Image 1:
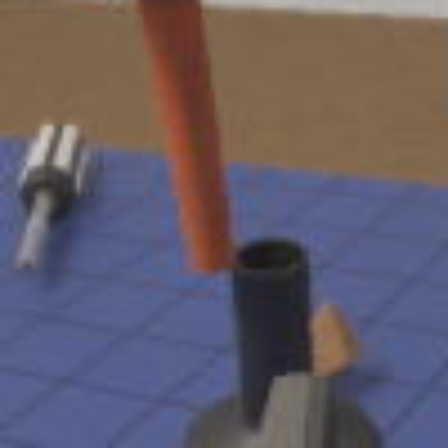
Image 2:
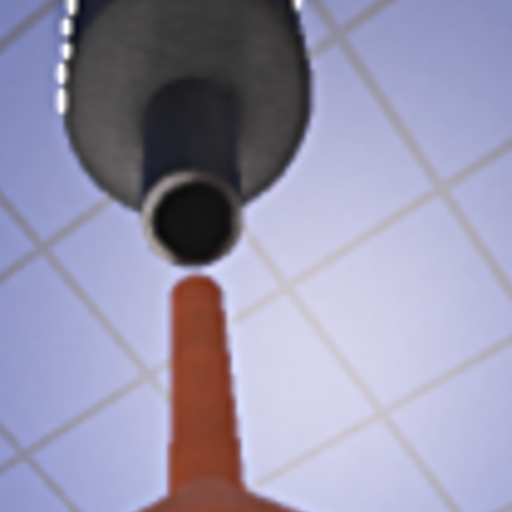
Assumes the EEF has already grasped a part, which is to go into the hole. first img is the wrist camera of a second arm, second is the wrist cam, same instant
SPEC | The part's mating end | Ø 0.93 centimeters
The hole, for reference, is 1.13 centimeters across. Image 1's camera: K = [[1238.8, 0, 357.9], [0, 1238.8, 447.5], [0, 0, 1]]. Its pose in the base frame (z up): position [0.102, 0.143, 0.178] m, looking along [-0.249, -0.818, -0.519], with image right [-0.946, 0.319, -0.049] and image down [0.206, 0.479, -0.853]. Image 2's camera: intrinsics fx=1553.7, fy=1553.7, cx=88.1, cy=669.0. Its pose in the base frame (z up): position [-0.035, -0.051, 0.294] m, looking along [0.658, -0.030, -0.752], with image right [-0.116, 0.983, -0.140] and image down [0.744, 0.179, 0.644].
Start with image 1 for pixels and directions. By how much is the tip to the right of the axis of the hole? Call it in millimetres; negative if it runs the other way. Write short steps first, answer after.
Tip at [214, 262], hole at [269, 256]
Gap along the axis ≈ 1.8 mm
Pushed straight in, it lands at [215, 271]
Its miss has a component of 55.4 px to the left
Scale that way ≈ 5.82 px/mm
Offset = 55.4 / 5.82 = 9.5 mm
=> -9.5

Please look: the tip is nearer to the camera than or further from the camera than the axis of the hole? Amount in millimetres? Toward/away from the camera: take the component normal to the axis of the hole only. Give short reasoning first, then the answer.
Image 1: tip at [214, 262], hole at [269, 256]
Image 2: tip at [196, 297], hole at [192, 220]
Let g be the gap along the axis, d the offset away from image 1's camera, and s the offset to the right in image 1
s ≈ -9.5 mm
In image 1 it looks -0.5 mm out along the axis: 0.88 g + 0.48 d + 0.01 s = -0.5
In image 2 it looks 0.0 mm across the axis (right is positive): -0.91 d + 0.41 s = 0.0
Solving: g = 1.9 mm, d = -4.3 mm
=> nearer, 4.3 mm

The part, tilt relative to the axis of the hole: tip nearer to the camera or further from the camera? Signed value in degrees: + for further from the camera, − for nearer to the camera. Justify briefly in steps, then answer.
If it were straight, the part would be seen about 61° from end-on
It's seen about 60° from end-on
Its rear end leans 61 - 60 = 1° nearer to the camera, so its tip points further from the camera
=> +1
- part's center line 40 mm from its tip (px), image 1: [174, 30]
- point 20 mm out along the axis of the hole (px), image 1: [262, 147]
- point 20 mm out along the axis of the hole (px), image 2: [196, 291]
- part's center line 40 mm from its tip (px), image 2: [206, 479]
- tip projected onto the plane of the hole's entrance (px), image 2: [196, 291]
